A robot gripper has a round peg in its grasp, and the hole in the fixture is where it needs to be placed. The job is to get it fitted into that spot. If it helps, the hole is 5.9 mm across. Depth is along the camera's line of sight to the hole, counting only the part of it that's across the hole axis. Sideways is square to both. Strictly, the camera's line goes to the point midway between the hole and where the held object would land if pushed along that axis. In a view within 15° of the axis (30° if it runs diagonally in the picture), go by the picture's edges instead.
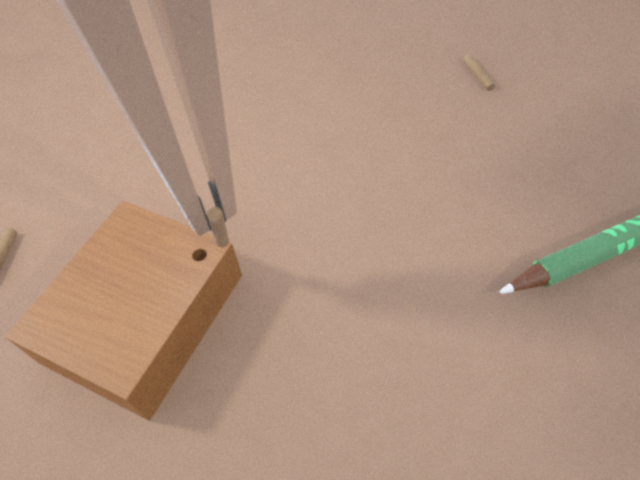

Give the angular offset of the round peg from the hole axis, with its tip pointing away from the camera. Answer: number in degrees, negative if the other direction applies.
17
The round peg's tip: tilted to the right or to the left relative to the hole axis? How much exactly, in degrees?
1 deg left
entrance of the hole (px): x=199, y=255
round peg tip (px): x=222, y=241
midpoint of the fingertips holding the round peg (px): x=215, y=222
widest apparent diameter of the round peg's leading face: 14 px
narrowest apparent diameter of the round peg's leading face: 13 px
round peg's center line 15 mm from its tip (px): x=218, y=227
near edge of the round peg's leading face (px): x=224, y=247
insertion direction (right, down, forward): [0.04, 0.58, 0.82]
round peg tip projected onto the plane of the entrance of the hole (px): x=224, y=247
